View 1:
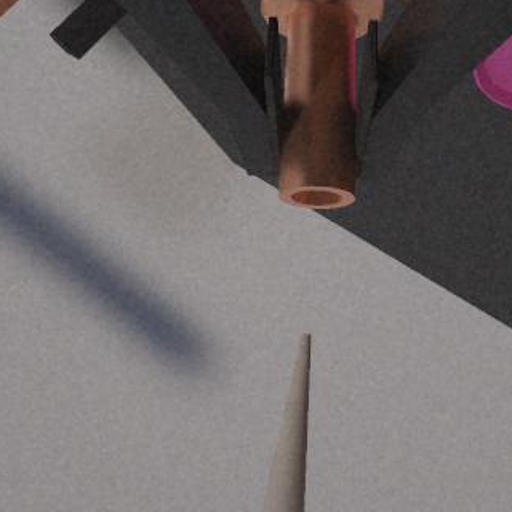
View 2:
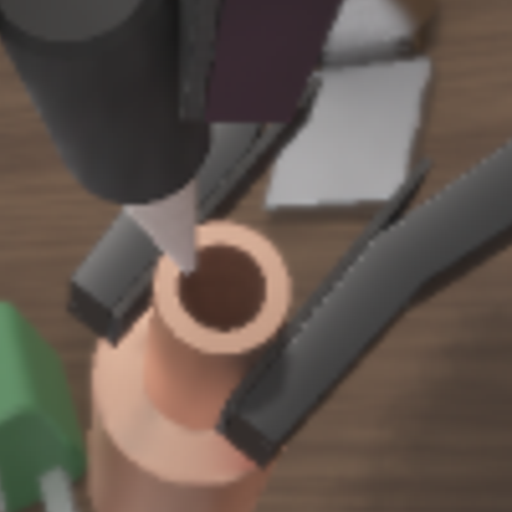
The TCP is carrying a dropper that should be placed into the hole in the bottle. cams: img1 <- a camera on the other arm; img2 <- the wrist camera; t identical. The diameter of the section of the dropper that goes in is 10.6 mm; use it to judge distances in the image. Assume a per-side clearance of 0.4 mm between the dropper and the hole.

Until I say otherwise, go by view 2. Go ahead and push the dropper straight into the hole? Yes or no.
No. Tilt the dropper's back end 8° to the right and 4° further from the camera, pivoting on its tip. Move the dropper 5 mm to the right and 6 mm further from the camera. Then guide it straight in.
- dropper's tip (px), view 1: [306, 333]
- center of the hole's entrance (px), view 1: [316, 198]
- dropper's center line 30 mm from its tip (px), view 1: [285, 492]
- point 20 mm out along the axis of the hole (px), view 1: [313, 291]
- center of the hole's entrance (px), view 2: [221, 287]
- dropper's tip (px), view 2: [187, 263]
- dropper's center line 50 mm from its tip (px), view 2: [129, 114]
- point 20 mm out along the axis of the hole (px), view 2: [234, 239]
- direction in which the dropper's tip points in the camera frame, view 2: [0.17, 0.38, 0.91]
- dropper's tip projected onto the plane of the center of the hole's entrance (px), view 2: [175, 327]
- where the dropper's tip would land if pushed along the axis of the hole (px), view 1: [310, 207]
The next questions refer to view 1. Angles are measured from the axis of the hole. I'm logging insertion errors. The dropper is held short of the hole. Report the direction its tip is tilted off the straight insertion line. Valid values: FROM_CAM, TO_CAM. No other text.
TO_CAM
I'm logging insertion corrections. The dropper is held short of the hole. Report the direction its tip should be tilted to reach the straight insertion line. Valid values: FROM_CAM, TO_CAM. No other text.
FROM_CAM
